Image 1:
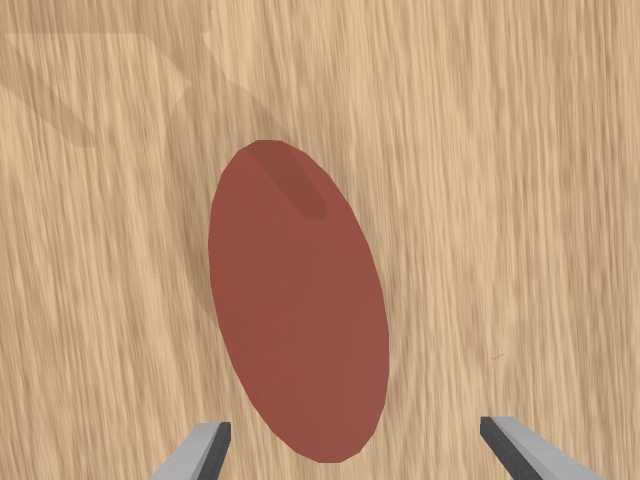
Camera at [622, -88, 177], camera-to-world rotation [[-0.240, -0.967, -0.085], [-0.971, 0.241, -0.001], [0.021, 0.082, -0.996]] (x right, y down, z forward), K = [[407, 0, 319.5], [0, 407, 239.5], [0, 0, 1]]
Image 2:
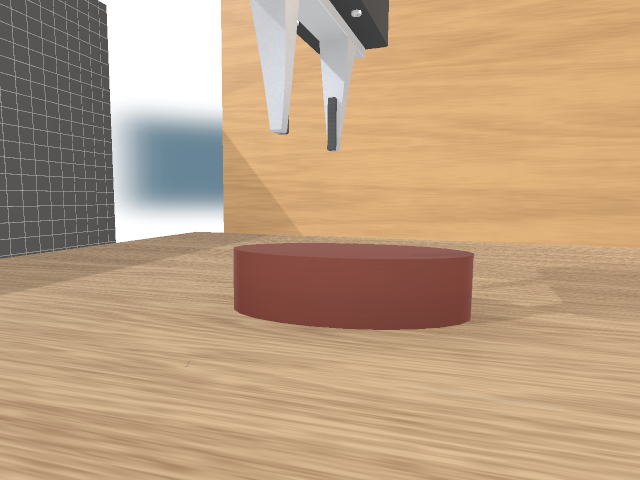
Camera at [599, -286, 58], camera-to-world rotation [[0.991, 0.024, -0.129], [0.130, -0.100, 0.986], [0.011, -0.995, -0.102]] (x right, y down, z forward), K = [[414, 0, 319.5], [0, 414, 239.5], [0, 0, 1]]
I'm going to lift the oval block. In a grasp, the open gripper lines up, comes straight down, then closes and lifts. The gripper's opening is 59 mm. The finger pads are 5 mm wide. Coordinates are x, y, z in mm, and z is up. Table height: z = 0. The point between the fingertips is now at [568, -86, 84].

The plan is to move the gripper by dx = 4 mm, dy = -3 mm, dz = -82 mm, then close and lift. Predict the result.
A finger hits the oval block on the way in.

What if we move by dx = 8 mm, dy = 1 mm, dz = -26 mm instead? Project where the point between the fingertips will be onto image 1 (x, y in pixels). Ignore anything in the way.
[336, 356]

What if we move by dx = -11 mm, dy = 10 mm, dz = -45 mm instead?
[321, 395]

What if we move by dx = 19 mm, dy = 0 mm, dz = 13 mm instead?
[341, 374]
